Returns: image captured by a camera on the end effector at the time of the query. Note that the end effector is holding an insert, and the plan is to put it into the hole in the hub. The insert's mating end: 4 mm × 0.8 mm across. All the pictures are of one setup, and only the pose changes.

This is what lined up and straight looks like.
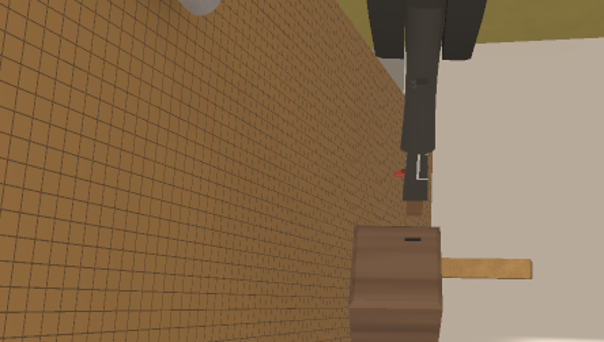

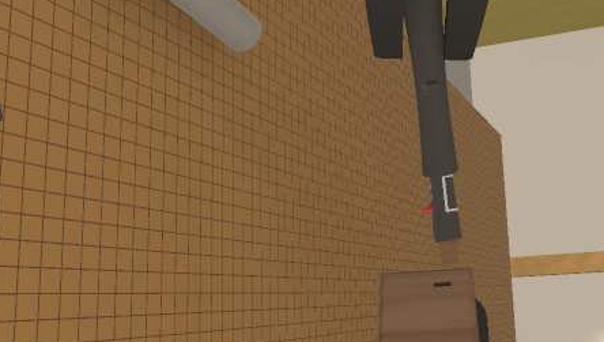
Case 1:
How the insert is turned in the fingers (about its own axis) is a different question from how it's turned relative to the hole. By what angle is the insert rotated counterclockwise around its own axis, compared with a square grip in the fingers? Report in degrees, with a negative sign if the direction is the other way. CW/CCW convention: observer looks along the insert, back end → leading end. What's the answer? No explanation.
7

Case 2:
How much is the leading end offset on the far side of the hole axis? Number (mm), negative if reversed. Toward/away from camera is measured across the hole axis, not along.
-0.5

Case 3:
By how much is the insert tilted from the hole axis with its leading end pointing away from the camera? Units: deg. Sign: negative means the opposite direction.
-18

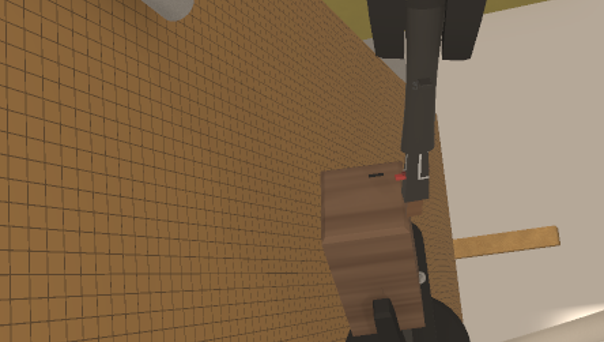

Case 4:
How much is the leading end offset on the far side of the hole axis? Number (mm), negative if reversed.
-20.2

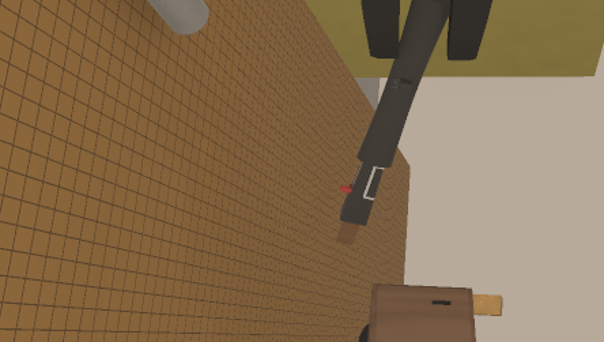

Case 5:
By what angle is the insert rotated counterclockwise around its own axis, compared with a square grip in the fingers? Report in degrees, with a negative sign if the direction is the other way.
3

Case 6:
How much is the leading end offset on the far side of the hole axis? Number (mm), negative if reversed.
12.8

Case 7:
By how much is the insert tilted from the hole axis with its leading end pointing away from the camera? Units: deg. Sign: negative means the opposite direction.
-11
